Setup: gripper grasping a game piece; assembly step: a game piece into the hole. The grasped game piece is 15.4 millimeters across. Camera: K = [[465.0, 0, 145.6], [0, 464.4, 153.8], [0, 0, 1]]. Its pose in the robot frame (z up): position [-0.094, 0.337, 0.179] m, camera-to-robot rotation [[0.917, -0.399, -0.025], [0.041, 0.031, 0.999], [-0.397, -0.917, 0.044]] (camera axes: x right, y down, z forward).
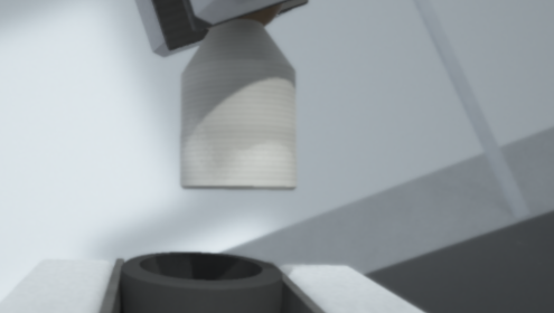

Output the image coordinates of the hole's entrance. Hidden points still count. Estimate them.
(200, 265)
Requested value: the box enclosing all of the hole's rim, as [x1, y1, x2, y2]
[139, 253, 262, 280]
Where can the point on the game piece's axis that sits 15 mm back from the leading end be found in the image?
(236, 80)
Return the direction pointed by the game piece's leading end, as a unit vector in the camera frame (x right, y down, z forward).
[-0.01, 1.00, -0.07]
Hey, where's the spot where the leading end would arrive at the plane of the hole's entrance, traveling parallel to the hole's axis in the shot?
(235, 270)
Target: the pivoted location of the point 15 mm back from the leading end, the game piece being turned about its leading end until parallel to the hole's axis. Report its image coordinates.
(238, 79)
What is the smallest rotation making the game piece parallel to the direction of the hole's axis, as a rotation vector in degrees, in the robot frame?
[3, 1, -1]
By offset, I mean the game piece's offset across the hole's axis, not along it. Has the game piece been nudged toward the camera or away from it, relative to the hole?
Toward it
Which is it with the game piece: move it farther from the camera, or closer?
Move it farther from the camera, 2.1 mm.
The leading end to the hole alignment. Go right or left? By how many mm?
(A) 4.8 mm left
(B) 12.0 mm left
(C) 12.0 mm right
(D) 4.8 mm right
A
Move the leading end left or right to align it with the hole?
left
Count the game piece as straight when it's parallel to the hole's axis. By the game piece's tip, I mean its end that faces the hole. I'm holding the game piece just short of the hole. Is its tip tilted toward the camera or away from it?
Toward the camera.
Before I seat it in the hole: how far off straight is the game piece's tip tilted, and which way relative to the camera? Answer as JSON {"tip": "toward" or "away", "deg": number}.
{"tip": "toward", "deg": 3}
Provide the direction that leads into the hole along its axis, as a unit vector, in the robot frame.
[-0.42, 0.00, -0.91]
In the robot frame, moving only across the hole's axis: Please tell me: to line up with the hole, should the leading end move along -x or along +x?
-x
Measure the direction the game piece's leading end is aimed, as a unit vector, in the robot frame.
[-0.41, -0.04, -0.91]
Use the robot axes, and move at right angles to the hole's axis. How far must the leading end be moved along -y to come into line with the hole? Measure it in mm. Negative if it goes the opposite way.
-2.7
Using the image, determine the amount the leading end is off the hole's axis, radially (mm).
5.3
